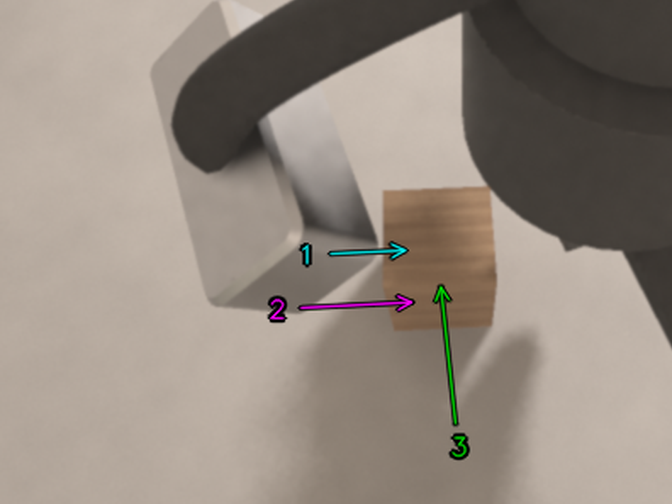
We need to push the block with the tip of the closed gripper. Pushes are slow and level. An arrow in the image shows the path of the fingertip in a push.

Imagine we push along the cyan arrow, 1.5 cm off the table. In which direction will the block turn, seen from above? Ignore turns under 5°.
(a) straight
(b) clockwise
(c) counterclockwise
b
